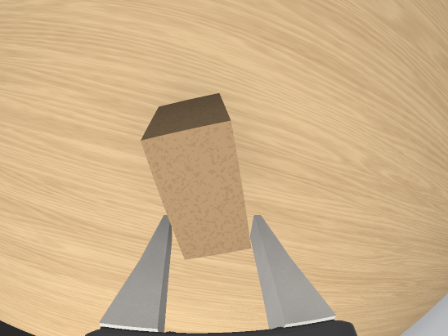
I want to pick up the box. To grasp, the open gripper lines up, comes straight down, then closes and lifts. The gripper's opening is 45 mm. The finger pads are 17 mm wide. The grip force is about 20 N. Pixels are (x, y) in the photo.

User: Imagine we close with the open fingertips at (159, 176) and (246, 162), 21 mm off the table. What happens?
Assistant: It's held firmly, and lifts cleanly.
